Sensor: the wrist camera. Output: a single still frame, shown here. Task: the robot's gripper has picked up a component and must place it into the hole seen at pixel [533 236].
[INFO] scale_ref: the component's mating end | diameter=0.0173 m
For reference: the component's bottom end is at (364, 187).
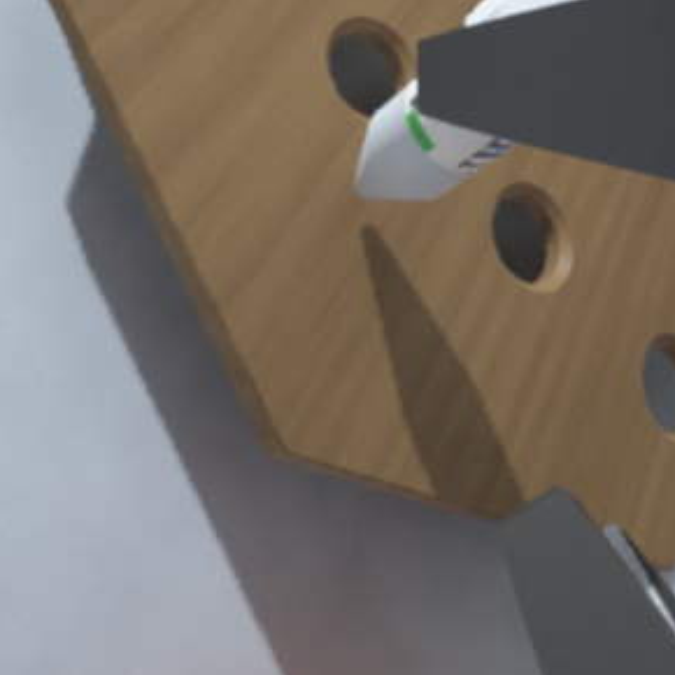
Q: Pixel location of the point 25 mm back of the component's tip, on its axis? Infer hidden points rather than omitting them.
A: (443, 126)
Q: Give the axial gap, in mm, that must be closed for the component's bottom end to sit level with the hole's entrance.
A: 4.1 mm
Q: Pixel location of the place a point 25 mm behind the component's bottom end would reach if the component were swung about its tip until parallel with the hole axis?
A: (455, 145)
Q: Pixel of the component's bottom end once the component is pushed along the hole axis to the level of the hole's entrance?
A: (351, 193)
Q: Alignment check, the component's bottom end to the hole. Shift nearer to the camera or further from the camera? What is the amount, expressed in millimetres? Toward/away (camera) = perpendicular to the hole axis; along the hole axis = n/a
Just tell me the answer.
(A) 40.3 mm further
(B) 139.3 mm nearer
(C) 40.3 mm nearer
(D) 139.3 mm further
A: A
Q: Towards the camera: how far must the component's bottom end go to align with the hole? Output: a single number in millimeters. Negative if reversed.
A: -40.3
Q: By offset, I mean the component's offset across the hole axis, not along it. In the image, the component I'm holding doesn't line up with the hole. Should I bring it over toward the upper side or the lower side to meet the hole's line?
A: lower
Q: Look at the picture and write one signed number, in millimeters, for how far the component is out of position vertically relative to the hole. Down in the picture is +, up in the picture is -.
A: -19.7 mm
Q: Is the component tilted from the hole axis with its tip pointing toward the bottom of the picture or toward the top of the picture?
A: down
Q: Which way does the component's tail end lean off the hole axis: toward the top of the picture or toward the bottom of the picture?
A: up
